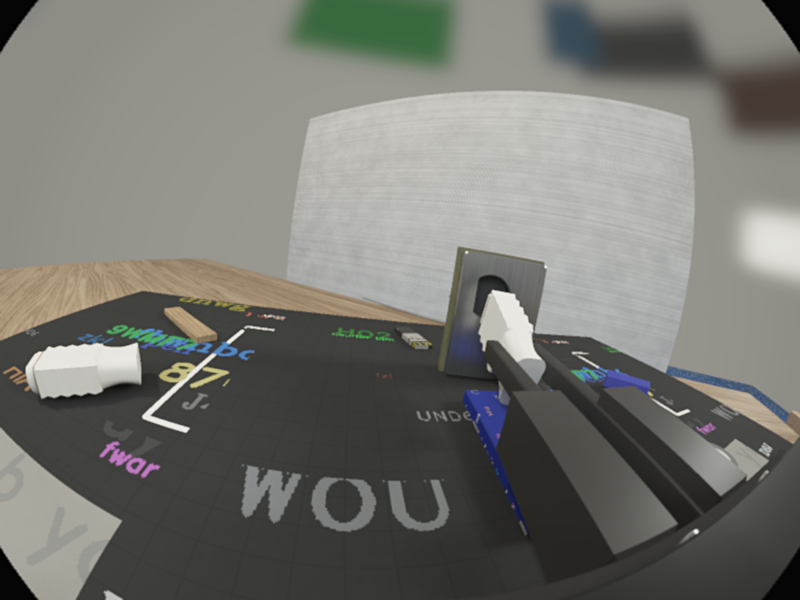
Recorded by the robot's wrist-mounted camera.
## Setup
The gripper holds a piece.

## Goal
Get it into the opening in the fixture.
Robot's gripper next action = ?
Swing the piece's tail end 17.6° up in the image, pivoting on its leading end. Move the piece 2.4 mm left and 6.7 mm up in the image. Then guide it straight in.
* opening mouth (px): [489, 297]
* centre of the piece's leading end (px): [493, 308]
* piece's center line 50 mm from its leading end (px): [511, 354]
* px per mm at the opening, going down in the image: 1.5
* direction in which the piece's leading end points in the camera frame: [0.08, -0.46, 0.88]
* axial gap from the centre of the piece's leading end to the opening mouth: 3.4 mm
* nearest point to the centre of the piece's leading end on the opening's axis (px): [490, 298]
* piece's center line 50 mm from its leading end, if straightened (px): [517, 327]
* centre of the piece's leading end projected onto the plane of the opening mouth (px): [492, 307]
